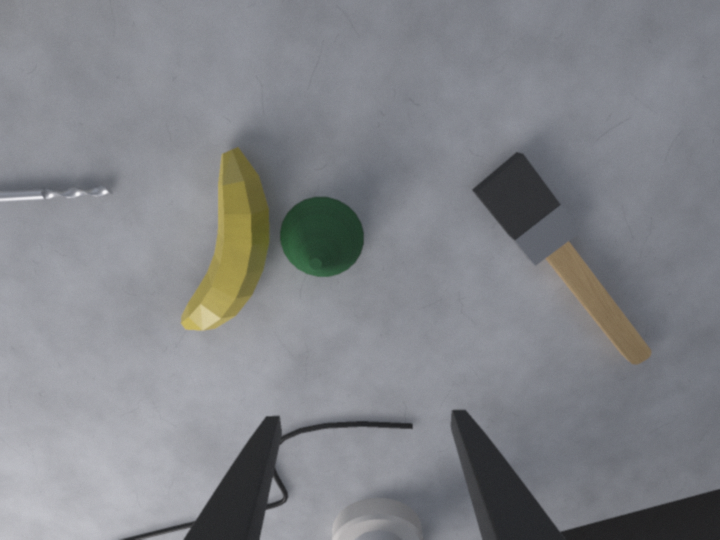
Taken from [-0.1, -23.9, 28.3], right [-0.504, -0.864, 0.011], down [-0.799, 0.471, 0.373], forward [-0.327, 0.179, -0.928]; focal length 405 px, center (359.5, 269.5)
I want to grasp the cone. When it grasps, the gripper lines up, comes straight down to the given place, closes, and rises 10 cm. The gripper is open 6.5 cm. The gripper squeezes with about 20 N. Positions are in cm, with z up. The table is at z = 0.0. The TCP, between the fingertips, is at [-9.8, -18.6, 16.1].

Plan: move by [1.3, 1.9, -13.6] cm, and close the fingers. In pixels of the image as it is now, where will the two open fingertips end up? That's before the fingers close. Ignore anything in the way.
[280, 279] and [374, 276]

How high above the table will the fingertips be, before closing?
2.5 cm

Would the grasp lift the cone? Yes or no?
No
